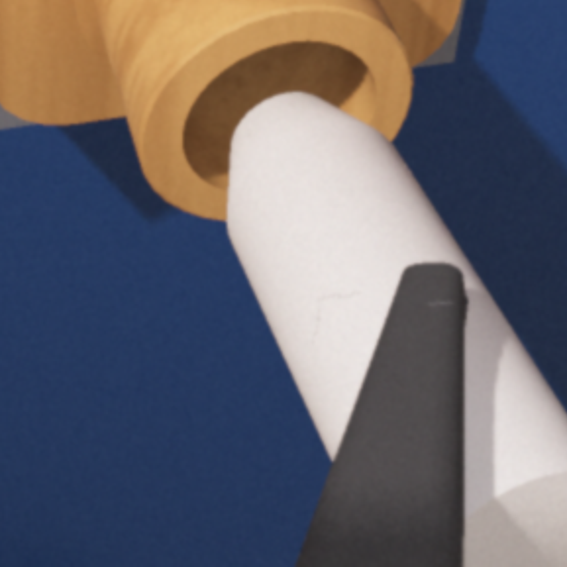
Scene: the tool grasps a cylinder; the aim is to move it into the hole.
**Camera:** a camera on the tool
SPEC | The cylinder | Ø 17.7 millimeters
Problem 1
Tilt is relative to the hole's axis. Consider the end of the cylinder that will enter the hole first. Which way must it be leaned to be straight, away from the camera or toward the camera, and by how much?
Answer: Toward the camera, 6°
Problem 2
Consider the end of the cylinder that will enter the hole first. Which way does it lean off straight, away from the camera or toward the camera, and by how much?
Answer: Away from the camera, 6°
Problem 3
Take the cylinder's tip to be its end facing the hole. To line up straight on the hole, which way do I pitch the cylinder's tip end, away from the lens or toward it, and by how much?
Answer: Toward the lens, 6°
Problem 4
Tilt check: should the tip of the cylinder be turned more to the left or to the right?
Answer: right
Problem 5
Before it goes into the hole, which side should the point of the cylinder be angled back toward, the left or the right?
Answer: It should be angled back toward the right.
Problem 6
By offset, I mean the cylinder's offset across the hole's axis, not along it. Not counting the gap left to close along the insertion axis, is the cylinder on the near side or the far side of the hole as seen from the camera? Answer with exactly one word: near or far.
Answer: far
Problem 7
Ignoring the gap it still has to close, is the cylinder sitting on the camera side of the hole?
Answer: No
